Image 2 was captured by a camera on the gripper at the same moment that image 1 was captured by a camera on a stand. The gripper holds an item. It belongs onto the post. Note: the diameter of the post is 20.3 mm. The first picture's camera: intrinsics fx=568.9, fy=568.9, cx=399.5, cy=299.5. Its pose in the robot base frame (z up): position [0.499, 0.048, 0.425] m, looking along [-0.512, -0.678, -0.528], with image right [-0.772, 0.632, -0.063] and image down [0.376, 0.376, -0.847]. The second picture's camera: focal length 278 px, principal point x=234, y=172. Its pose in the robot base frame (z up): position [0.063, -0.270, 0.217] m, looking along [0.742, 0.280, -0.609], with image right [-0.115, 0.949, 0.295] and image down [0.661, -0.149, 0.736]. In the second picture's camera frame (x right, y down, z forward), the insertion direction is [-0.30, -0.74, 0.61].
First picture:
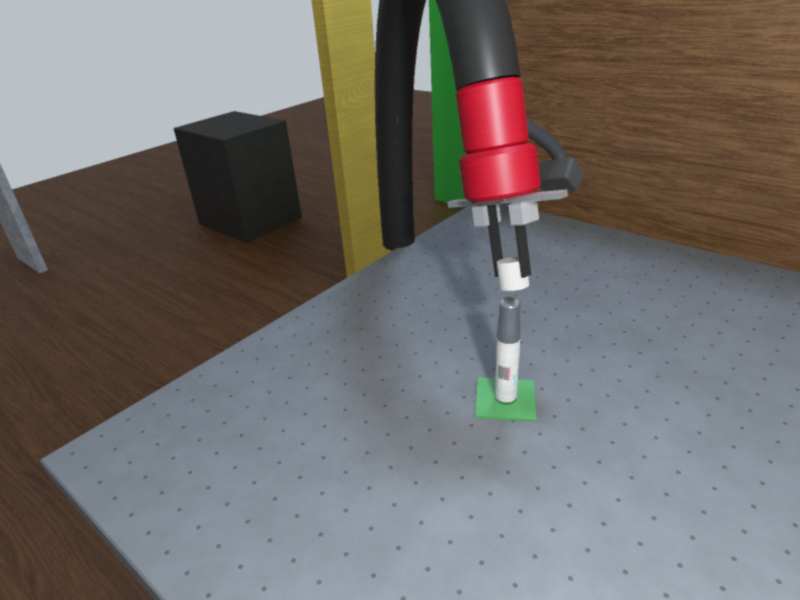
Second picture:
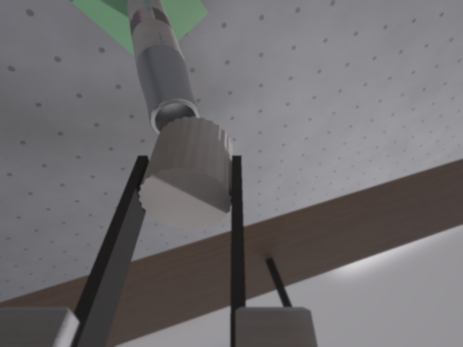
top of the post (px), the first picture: x=510, y=301
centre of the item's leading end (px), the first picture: x=514, y=286
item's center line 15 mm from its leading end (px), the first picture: x=512, y=271
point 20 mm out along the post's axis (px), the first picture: x=510, y=283
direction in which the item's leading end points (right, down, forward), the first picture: [0.17, 0.96, 0.24]
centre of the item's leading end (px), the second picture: x=194, y=149
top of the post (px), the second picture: x=175, y=120
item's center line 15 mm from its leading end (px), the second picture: x=190, y=177
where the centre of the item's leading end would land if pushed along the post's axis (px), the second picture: x=185, y=118
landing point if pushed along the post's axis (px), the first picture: x=513, y=302

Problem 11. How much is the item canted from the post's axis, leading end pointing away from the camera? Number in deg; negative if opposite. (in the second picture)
9.7

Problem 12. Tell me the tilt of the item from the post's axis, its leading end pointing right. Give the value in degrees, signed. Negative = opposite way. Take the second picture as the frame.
16.3

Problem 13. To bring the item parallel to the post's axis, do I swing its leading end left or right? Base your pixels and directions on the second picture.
left

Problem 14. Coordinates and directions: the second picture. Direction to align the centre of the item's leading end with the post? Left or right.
left
